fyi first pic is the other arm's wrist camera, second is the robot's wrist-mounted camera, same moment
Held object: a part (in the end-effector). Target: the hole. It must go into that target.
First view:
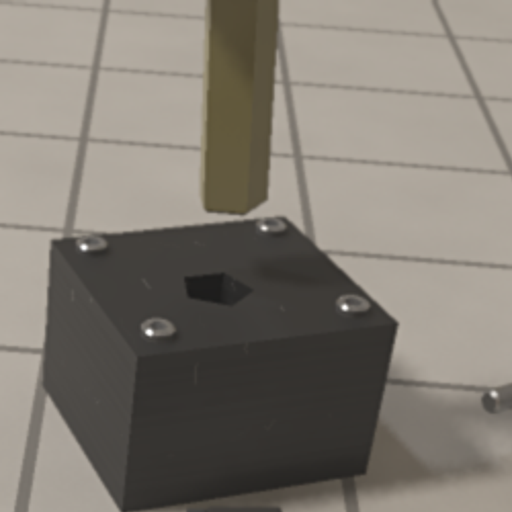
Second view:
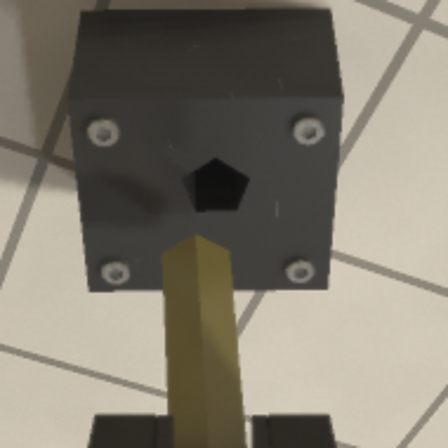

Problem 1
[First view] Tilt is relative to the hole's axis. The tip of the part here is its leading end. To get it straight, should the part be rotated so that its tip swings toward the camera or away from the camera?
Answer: Away from the camera
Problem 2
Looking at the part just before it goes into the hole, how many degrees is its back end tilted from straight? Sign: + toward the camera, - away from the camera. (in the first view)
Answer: -3°
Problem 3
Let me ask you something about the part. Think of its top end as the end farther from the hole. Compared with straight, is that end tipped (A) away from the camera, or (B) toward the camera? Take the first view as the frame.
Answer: A
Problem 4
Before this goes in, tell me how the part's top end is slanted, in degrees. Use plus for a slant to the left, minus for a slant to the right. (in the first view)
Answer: +5°
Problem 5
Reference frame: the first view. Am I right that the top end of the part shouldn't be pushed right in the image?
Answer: No
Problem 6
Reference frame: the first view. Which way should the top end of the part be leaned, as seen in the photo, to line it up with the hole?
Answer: Right
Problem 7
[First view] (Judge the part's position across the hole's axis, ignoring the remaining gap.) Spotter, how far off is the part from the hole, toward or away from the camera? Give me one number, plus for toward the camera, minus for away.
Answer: -6.6 mm
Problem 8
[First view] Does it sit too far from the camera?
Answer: Yes.
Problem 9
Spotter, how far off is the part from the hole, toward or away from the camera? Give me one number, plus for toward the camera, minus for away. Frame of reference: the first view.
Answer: -6.6 mm
